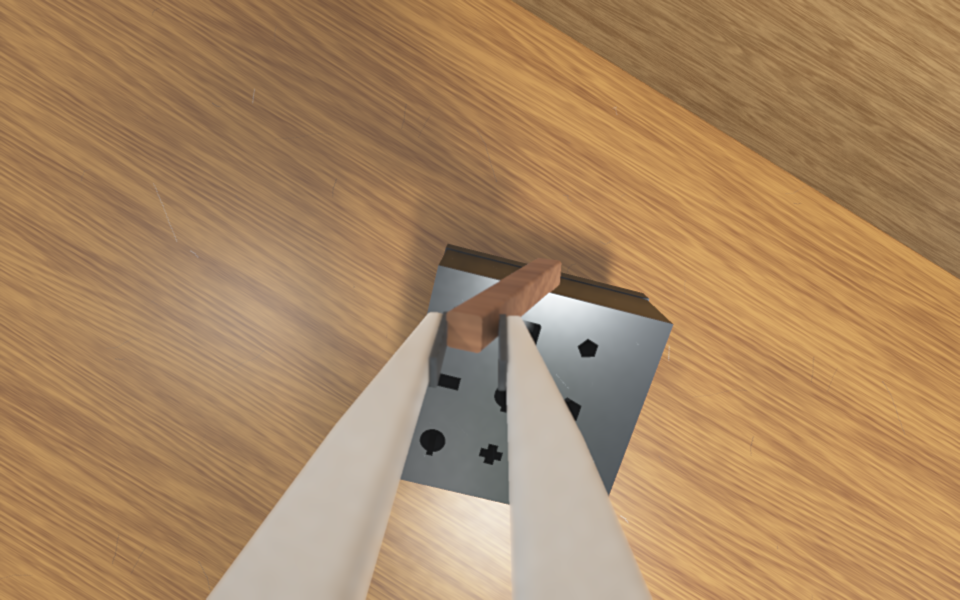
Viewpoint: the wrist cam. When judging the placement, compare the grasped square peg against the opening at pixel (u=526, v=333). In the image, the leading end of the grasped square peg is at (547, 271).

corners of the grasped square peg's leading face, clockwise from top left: (536, 257), (561, 260), (559, 286), (534, 282)
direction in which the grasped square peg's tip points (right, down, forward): [0.41, -0.26, 0.88]
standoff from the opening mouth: 0.39 cm
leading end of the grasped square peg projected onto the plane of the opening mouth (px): (546, 270)

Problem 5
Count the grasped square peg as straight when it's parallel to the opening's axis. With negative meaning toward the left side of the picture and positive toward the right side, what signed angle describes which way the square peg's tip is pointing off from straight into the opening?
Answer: +21.4°

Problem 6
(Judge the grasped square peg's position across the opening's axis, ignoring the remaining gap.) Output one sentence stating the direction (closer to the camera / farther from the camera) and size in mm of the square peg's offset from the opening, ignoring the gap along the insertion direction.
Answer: The square peg is 25.7 mm closer to the camera.

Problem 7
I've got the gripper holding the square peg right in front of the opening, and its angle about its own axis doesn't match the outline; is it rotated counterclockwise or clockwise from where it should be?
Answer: It's rotated 11.7° counterclockwise from where it should be.
